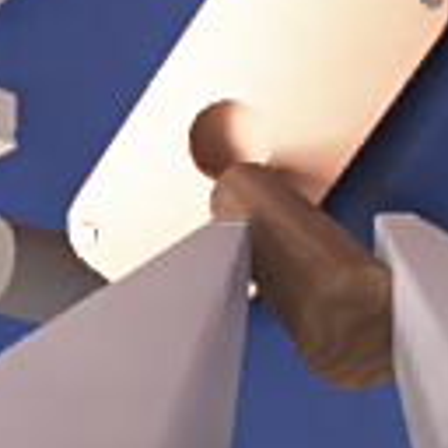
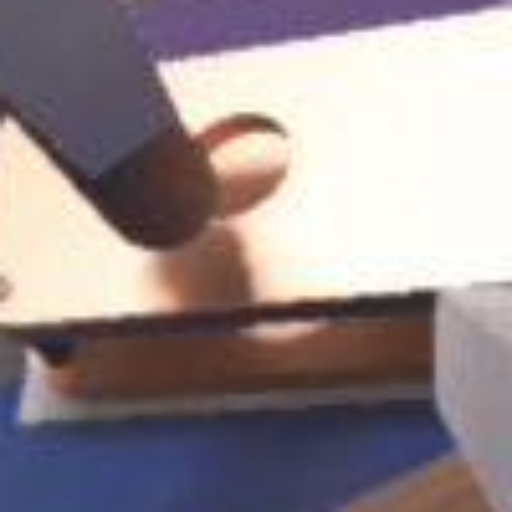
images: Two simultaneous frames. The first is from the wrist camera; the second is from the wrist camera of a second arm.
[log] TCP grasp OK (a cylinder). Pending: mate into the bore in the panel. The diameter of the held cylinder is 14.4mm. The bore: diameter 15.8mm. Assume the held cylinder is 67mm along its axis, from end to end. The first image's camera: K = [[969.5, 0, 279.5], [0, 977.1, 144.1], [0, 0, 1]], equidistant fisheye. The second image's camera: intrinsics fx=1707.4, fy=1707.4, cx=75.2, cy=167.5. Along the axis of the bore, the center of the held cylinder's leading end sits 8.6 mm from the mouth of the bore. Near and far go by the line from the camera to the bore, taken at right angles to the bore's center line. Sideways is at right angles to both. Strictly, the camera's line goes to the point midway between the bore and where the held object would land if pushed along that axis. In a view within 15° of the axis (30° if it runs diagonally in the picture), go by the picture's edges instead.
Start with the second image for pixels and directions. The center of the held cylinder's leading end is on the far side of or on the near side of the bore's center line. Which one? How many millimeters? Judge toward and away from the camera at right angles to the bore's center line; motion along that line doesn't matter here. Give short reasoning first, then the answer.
Leading end at [159, 193], bore at [233, 164]
Gap along the axis ≈ 8.6 mm
Pushed straight in, it lands at [187, 230]
Its miss has a component of 27.6 px to the near side
Scale that way ≈ 6.23 px/mm
Offset = 27.6 / 6.23 = 4.4 mm
Answer: 4.4 mm to the near side
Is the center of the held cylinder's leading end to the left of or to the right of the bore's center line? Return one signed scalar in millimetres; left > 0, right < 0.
9.3
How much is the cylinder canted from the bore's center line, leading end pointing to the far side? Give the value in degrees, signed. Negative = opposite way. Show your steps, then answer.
If it were straight, the cylinder would be seen about 41° from end-on
It's seen about 24° from end-on
Its rear end leans 41 - 24 = 17° to the near side, so its leading end points to the far side
Answer: 17
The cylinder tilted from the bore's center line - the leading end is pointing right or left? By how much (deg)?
0 degrees
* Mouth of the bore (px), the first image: [229, 142]
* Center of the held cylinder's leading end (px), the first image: [249, 202]
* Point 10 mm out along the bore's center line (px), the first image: [221, 151]
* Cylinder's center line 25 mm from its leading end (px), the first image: [279, 236]
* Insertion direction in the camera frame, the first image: [0.08, -0.16, 0.98]
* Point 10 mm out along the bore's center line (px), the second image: [202, 119]
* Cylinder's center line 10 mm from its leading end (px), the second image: [137, 165]
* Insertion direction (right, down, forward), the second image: [0.43, 0.54, 0.72]
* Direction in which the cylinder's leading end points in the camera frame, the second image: [0.30, 0.34, 0.89]
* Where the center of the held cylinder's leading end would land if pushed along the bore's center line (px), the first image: [254, 192]
